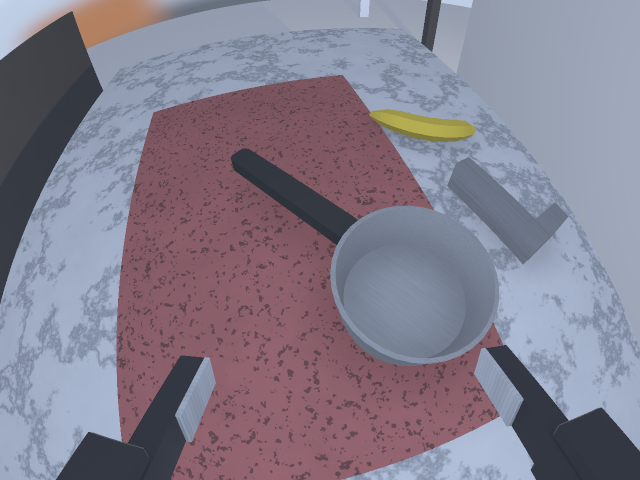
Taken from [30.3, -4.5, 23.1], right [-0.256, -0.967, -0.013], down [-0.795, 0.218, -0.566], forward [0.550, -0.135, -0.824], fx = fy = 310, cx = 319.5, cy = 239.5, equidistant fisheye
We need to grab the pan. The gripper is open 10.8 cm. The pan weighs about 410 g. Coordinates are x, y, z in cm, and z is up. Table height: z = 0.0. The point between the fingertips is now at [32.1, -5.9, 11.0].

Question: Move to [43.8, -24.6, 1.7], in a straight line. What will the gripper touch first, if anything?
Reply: The L-shaped solid steel block

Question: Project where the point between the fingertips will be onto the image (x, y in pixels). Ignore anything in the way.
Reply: [483, 209]

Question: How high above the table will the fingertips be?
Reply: 1.7 cm

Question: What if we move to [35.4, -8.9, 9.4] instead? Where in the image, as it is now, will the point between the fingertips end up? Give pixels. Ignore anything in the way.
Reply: [384, 295]

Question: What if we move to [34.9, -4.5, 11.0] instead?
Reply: [296, 316]
